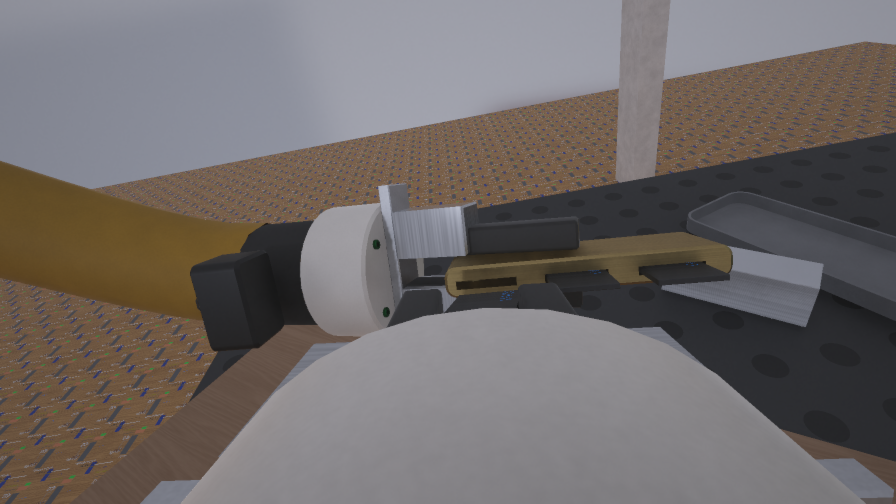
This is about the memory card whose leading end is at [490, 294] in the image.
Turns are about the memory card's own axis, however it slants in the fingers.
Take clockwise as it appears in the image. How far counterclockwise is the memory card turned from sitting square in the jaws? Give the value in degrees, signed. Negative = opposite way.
4

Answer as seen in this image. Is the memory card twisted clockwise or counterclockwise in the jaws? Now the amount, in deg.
4° counterclockwise

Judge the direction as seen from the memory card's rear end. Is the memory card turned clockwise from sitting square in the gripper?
no
